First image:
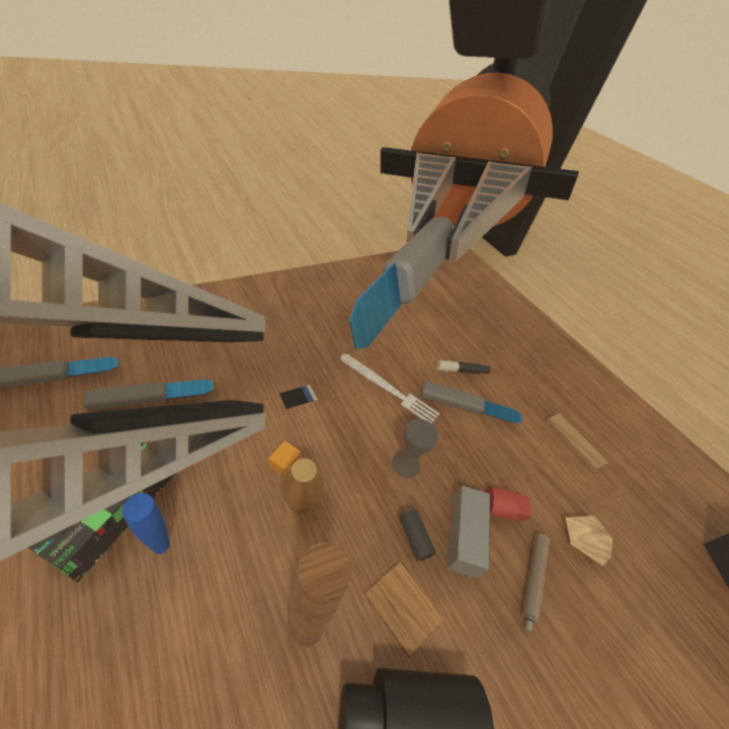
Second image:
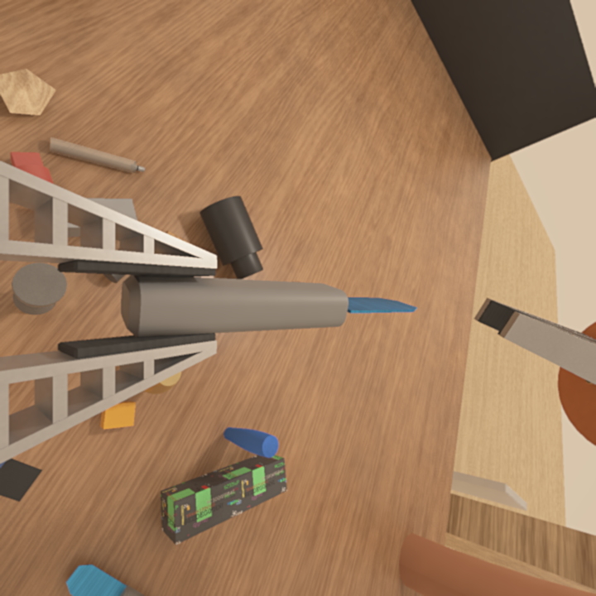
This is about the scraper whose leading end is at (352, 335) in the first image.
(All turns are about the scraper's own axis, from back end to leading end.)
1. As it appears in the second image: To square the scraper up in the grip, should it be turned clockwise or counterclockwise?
Counterclockwise
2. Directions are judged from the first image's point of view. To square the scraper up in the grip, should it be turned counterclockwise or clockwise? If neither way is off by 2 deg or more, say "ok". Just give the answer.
Clockwise
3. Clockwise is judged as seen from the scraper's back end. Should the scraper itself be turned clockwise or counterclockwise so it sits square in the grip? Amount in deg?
Counterclockwise, 14 deg
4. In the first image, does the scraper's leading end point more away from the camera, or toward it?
Toward
